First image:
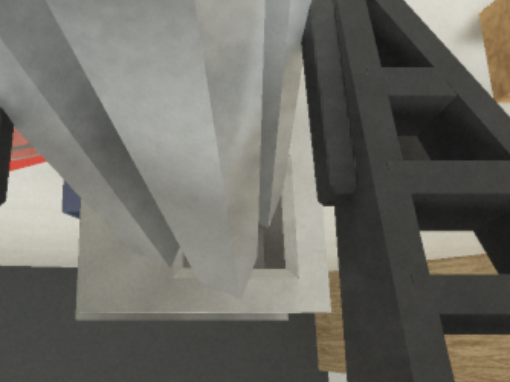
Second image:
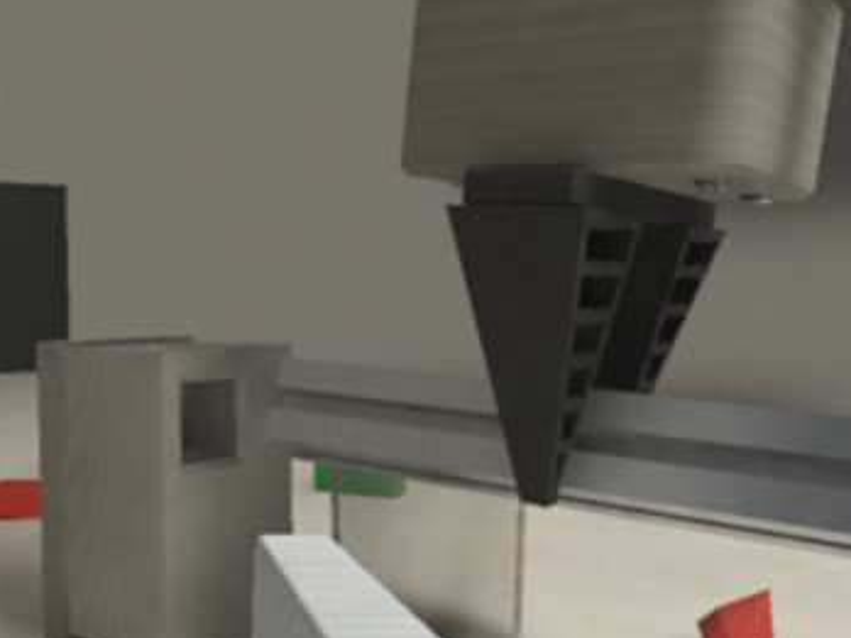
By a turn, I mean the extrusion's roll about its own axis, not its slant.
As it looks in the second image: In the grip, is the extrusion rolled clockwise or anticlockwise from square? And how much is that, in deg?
24.2° clockwise
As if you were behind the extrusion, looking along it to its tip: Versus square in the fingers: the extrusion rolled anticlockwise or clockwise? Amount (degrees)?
24.2° clockwise
